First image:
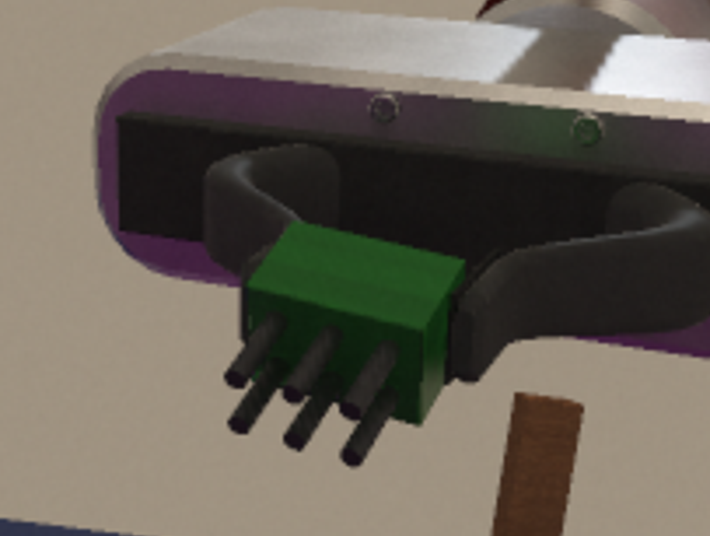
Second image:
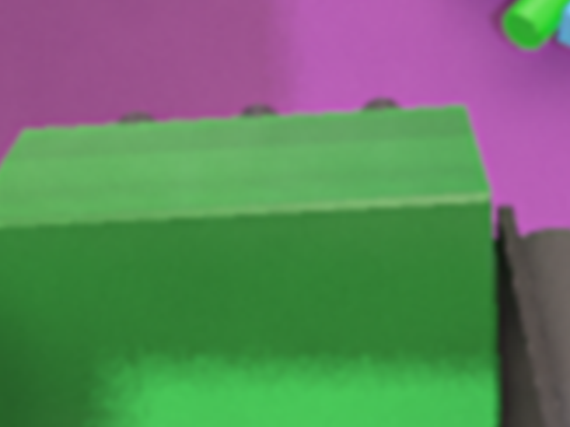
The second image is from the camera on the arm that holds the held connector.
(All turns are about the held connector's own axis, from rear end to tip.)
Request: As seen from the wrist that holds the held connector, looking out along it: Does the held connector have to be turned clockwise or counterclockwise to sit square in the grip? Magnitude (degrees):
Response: Clockwise, 4 deg
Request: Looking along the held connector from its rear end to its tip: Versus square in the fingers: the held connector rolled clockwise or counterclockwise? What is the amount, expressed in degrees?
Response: Counterclockwise, 4 deg
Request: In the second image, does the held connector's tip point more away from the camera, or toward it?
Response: Away
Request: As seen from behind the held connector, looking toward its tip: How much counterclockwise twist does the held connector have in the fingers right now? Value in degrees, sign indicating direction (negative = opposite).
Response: 4
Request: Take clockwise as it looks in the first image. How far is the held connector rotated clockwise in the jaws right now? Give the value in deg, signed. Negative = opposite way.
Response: 4
